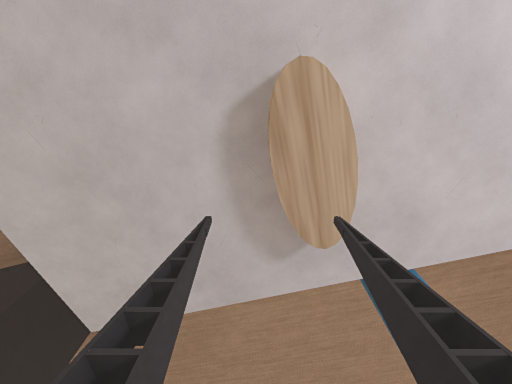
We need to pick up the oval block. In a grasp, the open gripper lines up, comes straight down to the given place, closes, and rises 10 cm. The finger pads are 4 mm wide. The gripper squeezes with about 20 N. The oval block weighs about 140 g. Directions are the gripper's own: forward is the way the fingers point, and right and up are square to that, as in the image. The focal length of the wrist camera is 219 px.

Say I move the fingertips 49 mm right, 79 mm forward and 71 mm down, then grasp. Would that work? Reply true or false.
false
